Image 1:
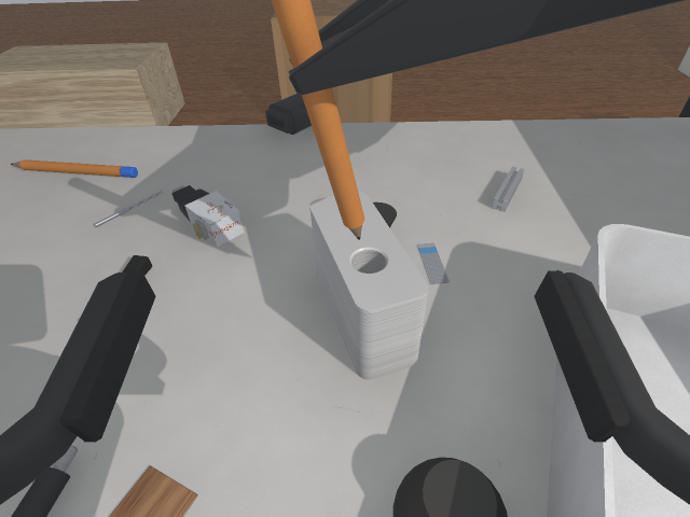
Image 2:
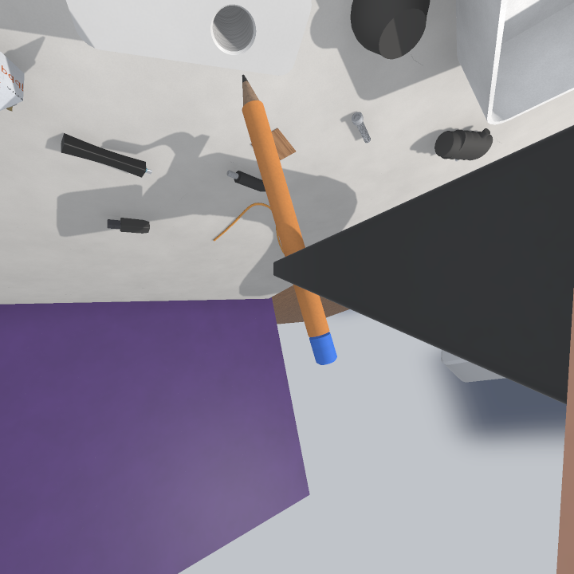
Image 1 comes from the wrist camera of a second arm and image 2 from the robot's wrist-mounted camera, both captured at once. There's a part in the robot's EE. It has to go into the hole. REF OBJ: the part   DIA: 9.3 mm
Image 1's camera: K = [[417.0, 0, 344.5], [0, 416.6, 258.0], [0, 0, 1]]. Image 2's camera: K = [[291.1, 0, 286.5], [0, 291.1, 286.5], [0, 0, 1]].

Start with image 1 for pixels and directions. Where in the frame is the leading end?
(359, 239)
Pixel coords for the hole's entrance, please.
(368, 259)
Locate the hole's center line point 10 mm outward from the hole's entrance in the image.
(369, 244)
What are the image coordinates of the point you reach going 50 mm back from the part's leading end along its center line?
(335, 155)
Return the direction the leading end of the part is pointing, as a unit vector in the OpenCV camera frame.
[0.19, 0.54, 0.82]
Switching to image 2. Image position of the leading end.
(243, 75)
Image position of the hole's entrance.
(233, 31)
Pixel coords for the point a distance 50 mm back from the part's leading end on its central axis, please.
(277, 191)
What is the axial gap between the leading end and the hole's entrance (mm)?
16.3 mm
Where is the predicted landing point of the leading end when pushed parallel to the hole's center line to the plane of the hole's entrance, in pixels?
(237, 46)
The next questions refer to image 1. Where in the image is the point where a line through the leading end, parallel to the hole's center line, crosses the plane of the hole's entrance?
(359, 265)
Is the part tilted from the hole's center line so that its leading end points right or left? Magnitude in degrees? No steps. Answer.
right, 9°
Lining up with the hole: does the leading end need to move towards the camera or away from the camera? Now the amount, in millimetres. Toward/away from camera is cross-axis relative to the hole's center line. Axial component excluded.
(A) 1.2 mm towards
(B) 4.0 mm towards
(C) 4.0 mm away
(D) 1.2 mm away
C
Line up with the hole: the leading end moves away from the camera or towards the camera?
away
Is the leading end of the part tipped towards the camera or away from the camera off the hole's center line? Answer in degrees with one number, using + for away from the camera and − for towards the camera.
14
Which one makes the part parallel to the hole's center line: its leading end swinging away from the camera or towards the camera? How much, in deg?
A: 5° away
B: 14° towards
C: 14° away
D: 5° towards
B
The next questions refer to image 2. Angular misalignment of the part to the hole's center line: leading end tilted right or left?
left
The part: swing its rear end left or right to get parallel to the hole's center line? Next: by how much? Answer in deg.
left, 5°
